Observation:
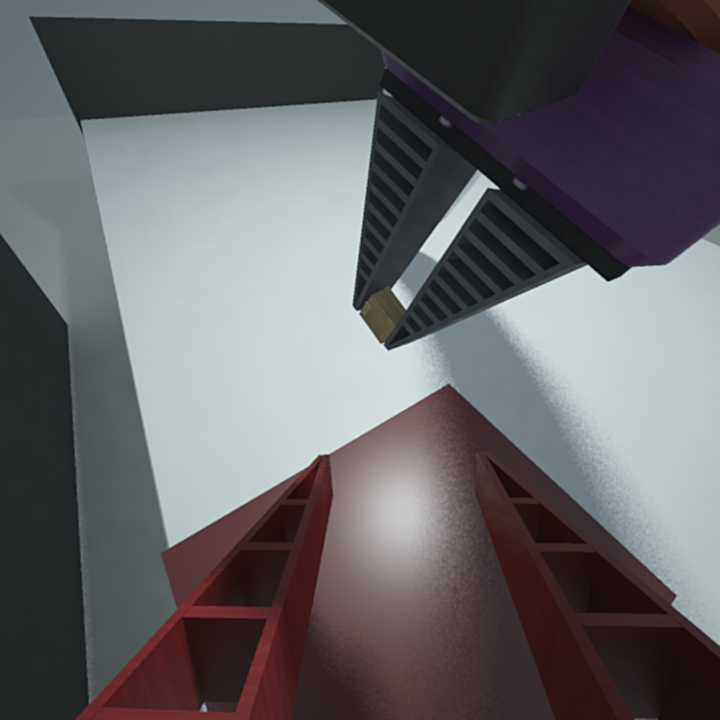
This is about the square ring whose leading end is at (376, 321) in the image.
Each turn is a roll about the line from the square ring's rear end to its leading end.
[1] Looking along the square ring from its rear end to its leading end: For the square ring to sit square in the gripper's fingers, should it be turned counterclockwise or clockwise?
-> clockwise
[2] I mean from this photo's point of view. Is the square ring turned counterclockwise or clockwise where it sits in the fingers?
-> clockwise
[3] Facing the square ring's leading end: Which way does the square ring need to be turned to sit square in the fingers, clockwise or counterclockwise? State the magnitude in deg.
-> 13° counterclockwise
